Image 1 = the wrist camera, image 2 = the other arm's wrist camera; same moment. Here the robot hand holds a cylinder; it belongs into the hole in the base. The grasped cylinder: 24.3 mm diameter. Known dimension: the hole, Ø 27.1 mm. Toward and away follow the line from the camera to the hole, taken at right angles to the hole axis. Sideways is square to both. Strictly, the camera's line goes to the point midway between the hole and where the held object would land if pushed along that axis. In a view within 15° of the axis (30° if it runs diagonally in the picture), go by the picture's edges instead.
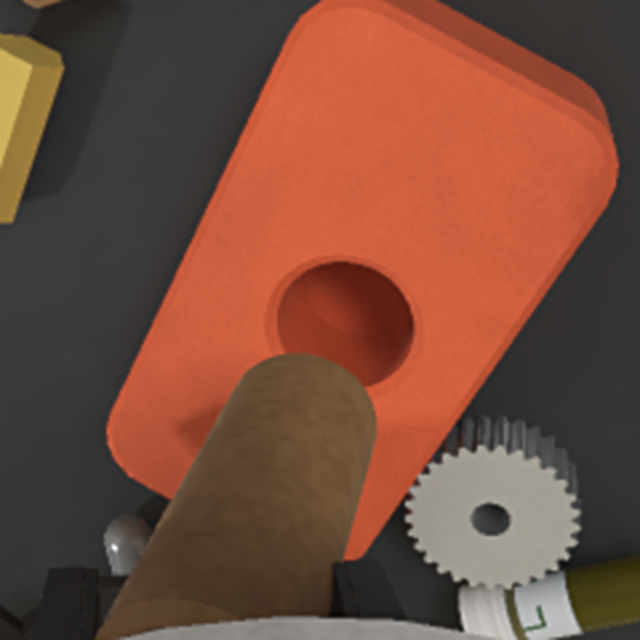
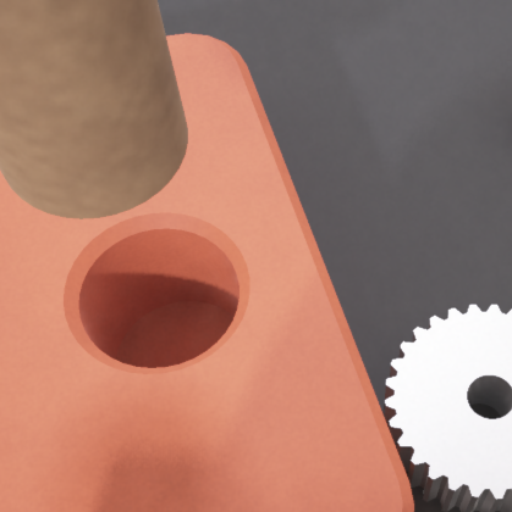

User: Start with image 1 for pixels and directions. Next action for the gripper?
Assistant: It's lined up and straight, so push it straight in.
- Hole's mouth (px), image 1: [342, 331]
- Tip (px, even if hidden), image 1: [304, 415]
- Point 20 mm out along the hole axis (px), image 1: [324, 376]
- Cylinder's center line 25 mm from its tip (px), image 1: [270, 498]
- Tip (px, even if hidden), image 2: [97, 150]
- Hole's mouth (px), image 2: [157, 289]
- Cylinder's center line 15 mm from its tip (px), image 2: [65, 68]
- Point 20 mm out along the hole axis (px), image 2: [131, 222]
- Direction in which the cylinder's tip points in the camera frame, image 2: [-0.01, 0.42, 0.91]
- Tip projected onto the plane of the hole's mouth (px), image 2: [152, 288]
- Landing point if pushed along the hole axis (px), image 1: [341, 326]
